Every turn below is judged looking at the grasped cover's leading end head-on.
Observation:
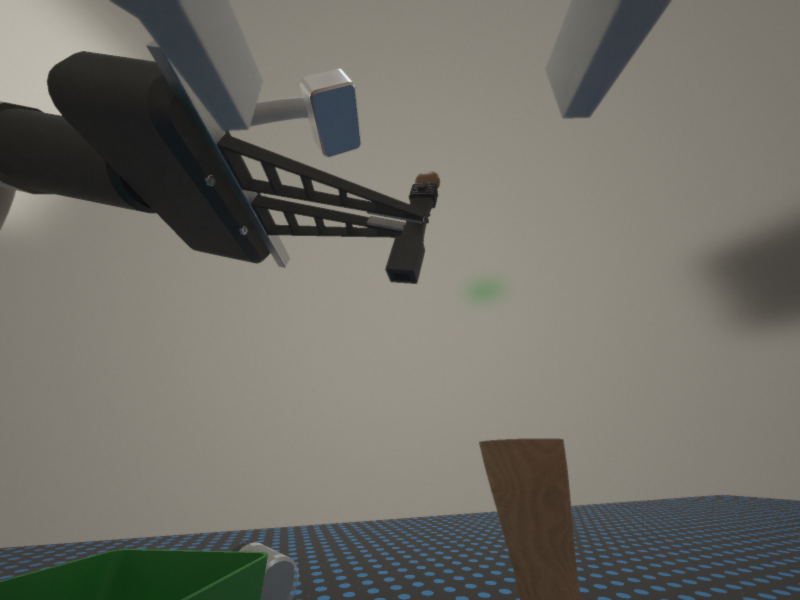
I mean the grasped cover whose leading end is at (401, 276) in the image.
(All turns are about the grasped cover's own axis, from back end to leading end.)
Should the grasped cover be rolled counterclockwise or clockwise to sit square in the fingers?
clockwise
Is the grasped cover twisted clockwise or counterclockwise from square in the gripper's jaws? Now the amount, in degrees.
14 degrees counterclockwise
